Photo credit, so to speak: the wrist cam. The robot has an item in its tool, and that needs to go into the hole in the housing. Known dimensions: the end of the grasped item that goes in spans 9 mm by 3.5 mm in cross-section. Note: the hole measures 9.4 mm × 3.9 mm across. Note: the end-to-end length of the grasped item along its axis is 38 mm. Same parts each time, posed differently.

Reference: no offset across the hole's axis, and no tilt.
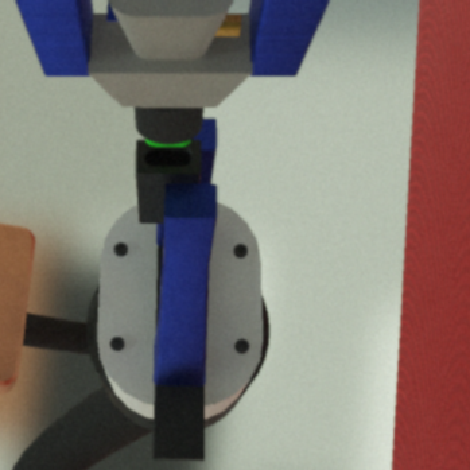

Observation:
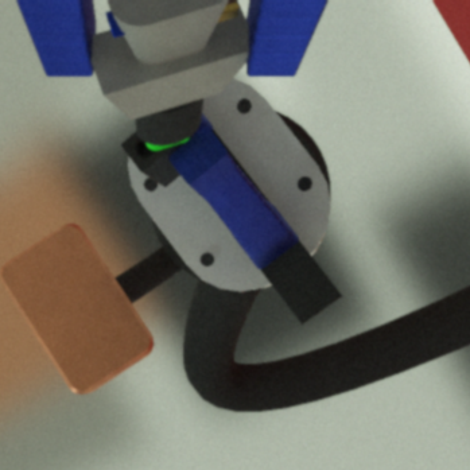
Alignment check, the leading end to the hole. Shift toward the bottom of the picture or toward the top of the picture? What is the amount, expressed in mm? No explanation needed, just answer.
Up, 2.9 mm
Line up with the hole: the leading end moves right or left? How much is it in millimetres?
Left, 5.6 mm
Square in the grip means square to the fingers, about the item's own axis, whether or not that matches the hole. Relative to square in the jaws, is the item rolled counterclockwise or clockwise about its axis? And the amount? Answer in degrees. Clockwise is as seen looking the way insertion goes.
Counterclockwise, 20 deg
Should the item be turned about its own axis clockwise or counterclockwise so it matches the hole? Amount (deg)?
Counterclockwise, 17 deg
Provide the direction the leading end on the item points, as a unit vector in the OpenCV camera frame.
[0.04, 0.26, 0.96]

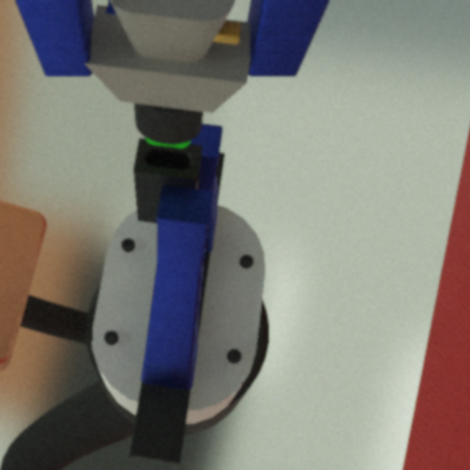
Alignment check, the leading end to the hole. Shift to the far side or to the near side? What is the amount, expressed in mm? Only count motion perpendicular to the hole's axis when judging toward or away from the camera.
0.0 mm
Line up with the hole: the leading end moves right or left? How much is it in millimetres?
Right, 0.1 mm
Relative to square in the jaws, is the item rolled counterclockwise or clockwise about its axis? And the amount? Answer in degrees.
Clockwise, 8 deg
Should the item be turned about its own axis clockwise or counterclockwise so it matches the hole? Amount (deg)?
0 deg
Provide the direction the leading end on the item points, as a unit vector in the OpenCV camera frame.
[0.03, 0.26, 0.97]

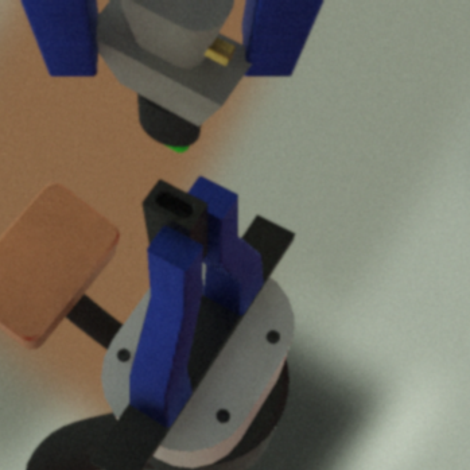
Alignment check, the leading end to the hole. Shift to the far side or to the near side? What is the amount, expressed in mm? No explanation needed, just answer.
Near side, 0.1 mm
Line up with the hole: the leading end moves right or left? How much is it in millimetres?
0.0 mm
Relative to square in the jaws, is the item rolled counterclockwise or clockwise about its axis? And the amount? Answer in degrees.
Clockwise, 32 deg
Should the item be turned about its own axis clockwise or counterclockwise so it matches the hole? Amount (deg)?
0 deg
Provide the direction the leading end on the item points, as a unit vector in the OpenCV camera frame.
[0.04, 0.26, 0.96]

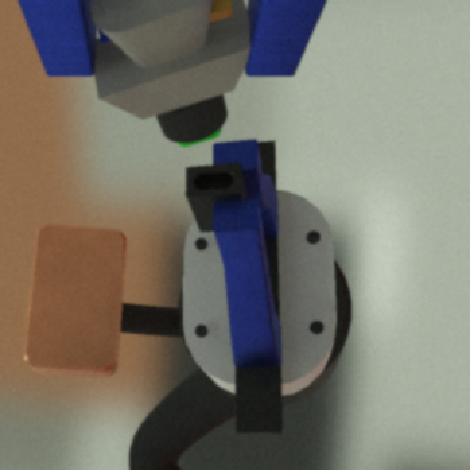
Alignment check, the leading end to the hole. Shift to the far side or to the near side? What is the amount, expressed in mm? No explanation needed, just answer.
Far side, 4.3 mm
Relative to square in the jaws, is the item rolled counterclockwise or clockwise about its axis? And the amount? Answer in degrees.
Counterclockwise, 12 deg
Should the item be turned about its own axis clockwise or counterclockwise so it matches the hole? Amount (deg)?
Clockwise, 12 deg
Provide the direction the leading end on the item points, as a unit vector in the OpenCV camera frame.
[0.26, 0.24, 0.93]

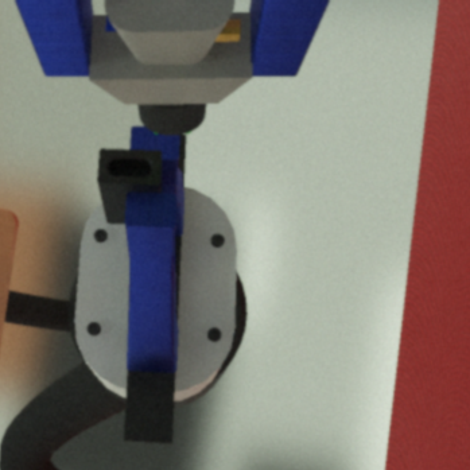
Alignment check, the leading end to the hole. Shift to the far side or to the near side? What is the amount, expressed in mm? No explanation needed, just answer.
Near side, 2.8 mm
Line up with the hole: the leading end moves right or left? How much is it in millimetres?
Left, 9.1 mm
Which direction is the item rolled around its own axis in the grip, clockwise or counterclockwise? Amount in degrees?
0 deg
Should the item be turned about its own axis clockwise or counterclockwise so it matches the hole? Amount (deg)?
Clockwise, 2 deg
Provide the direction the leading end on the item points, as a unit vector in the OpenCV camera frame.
[0.07, 0.15, 0.99]
